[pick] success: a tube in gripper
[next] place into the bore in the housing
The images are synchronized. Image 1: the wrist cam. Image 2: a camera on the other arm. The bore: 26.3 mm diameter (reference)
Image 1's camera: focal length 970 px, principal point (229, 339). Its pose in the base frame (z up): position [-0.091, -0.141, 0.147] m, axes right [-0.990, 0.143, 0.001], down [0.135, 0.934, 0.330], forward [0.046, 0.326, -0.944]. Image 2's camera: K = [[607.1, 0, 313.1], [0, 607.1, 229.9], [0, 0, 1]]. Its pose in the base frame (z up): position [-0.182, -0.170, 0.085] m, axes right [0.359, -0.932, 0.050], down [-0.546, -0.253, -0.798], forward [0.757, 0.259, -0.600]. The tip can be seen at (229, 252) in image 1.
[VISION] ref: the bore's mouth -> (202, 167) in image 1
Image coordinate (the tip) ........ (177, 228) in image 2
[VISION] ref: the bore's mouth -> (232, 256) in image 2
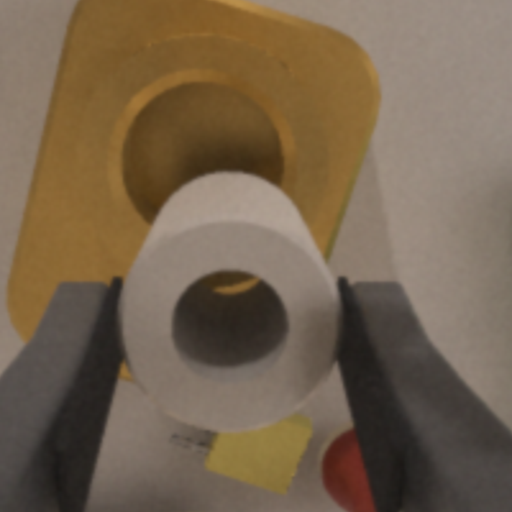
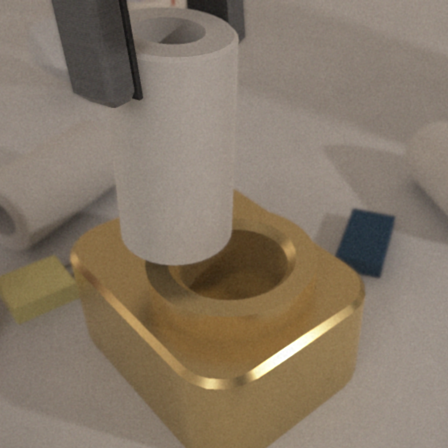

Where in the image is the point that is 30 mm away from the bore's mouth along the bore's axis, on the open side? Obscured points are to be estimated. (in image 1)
(196, 205)
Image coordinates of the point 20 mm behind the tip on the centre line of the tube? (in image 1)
(229, 278)
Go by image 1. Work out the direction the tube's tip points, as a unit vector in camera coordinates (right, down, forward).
[0.00, -0.26, 0.97]
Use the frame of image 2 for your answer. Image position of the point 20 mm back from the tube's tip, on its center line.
(174, 155)
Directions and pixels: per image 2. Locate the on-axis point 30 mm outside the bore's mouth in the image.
(228, 144)
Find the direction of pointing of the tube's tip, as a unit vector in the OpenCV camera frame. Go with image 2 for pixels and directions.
[-0.11, 0.77, 0.63]
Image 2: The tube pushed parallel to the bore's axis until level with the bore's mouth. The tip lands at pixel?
(179, 247)
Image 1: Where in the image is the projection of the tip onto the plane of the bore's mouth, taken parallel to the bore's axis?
(229, 244)
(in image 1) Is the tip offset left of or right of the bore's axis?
Right
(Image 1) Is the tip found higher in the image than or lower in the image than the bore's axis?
Lower
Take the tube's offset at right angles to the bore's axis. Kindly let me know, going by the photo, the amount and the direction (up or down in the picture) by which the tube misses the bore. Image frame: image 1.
Down, 12.5 mm
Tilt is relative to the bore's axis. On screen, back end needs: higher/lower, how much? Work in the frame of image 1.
Lower, 4°
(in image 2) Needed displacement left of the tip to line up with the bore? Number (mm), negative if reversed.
-12.3
